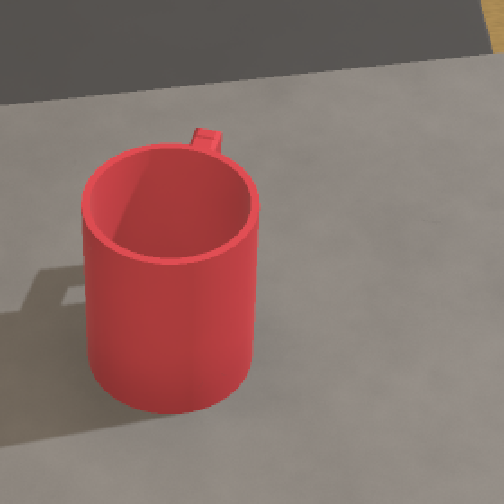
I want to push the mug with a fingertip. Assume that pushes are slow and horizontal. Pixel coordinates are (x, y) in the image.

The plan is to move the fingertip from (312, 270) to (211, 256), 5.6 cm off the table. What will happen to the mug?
It slides along with almost no turn.
